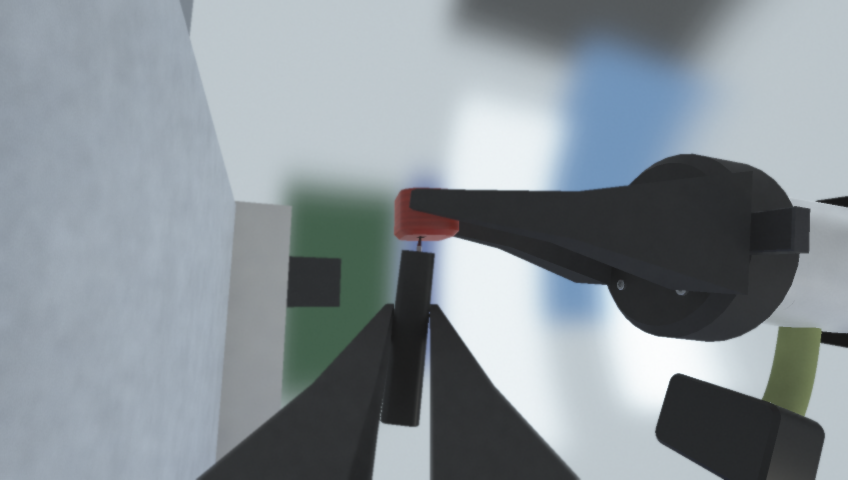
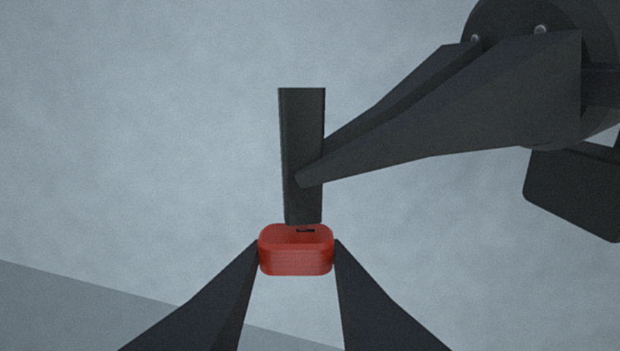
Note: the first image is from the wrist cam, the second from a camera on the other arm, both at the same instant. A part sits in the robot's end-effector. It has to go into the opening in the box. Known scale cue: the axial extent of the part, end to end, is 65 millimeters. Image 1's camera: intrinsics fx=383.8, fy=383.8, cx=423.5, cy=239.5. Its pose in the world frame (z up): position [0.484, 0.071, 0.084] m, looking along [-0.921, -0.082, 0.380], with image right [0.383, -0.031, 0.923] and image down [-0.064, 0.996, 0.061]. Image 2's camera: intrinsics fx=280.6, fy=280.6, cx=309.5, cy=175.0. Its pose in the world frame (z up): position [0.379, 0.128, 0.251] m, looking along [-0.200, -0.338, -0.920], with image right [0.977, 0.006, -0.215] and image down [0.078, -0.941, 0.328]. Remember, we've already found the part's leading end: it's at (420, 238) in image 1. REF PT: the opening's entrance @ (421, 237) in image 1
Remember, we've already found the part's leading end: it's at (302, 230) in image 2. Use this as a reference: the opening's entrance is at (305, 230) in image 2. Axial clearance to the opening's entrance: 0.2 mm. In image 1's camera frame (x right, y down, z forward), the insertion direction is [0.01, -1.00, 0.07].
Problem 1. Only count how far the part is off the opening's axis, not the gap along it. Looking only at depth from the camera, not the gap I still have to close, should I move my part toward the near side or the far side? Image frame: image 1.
Toward the near side.

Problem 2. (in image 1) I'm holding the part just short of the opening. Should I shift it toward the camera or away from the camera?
I should shift it toward the camera.

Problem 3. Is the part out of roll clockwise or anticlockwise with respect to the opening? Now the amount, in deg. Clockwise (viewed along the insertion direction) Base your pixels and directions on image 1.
anticlockwise, 10.4 degrees

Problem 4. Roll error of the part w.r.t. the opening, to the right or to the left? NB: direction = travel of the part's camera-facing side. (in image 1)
left

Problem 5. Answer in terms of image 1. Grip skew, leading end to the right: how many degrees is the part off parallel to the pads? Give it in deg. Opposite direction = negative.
5.7
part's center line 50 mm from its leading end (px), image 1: (405, 373)
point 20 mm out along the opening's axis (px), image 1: (420, 291)
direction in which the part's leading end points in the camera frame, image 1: [0.11, -0.99, 0.09]
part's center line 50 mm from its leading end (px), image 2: (301, 123)
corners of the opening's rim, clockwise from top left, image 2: (296, 228), (315, 228), (315, 232), (296, 232)
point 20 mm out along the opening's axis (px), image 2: (305, 192)
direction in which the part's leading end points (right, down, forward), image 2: [0.00, 0.96, 0.27]
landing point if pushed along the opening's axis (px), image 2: (302, 230)
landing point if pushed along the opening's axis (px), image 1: (420, 237)

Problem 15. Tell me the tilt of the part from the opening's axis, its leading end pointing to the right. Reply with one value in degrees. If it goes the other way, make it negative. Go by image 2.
0.1
